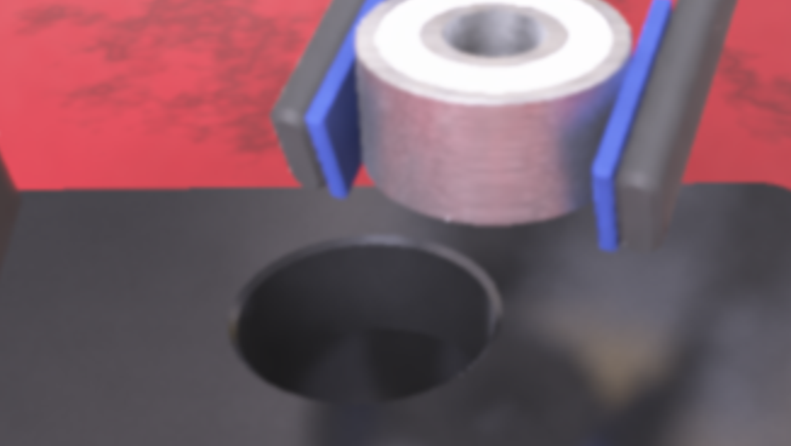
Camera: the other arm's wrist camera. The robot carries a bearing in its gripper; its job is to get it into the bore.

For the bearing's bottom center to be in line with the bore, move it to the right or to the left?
Left
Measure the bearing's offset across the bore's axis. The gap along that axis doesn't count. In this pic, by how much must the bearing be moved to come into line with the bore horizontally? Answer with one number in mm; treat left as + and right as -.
+17.8 mm
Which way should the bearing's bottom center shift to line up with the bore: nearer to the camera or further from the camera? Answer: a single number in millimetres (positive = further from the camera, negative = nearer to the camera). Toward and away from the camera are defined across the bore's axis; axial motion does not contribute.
-5.5
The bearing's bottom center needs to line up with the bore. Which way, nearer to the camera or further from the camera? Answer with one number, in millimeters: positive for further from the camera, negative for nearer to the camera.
-5.5
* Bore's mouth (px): [366, 312]
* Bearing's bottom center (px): [494, 150]
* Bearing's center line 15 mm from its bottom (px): [494, 46]
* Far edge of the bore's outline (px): [368, 238]
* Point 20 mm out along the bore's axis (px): [357, 188]
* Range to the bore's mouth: 18.5 cm
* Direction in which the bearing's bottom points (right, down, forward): [-0.01, 0.82, 0.58]
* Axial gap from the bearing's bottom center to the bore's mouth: 21.7 mm
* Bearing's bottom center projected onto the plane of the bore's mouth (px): [494, 283]
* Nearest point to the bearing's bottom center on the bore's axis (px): [356, 177]
